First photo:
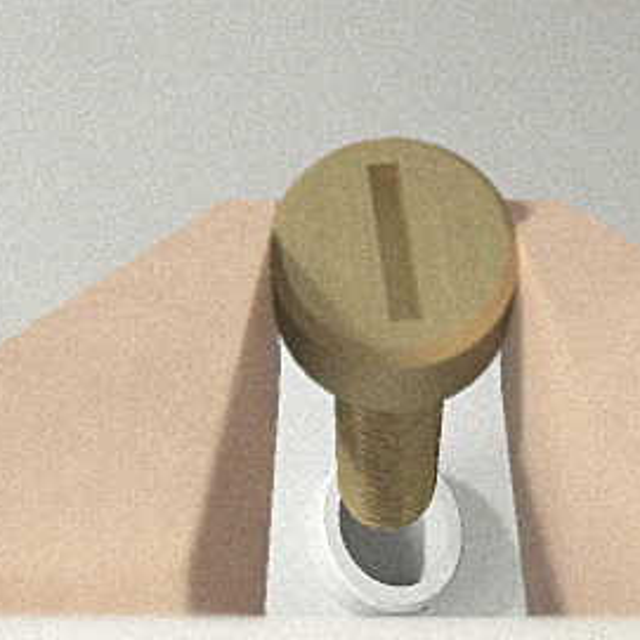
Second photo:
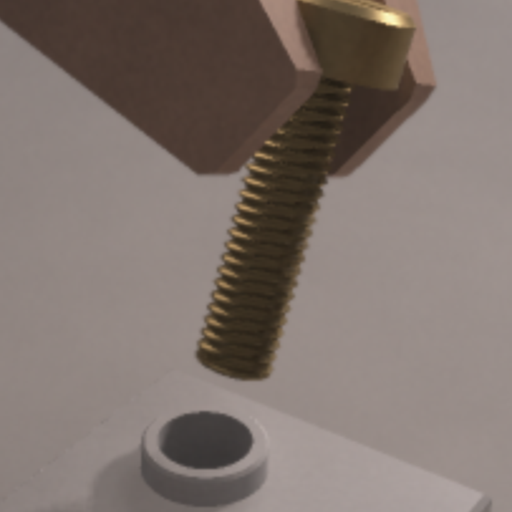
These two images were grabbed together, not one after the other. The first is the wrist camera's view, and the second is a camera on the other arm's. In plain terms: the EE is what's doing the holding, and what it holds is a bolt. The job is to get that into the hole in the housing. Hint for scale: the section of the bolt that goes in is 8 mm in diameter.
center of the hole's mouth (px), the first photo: [393, 522]
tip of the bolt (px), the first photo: [386, 478]
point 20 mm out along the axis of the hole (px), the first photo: [491, 427]
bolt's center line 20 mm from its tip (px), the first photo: [390, 361]
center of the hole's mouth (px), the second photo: [205, 439]
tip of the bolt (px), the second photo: [232, 365]
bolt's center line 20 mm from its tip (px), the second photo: [287, 169]
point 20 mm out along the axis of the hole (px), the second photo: [206, 264]
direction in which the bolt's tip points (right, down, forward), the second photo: [-0.26, 0.91, 0.33]
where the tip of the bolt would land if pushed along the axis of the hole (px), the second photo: [231, 426]
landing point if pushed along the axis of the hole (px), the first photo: [354, 511]
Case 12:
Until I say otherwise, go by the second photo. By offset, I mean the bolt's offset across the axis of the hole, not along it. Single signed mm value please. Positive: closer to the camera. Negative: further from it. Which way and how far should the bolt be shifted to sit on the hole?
2.2
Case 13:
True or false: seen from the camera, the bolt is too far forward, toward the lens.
False
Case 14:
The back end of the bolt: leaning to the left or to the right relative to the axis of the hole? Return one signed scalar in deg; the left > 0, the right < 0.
-14
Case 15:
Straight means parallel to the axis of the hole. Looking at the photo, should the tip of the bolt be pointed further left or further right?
It should be pointed further right.
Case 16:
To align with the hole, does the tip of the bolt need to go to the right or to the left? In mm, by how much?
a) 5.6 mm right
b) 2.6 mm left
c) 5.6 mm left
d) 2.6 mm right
b
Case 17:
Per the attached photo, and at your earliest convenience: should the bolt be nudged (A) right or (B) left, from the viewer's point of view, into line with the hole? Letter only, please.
B
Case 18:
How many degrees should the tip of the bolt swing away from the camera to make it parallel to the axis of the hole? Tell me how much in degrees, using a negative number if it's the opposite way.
14
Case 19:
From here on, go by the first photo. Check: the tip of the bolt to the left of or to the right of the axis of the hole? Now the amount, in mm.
left, 3.4 mm
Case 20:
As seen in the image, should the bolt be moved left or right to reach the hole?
Right
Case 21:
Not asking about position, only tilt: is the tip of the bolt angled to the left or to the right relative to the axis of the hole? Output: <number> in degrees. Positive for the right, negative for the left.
20
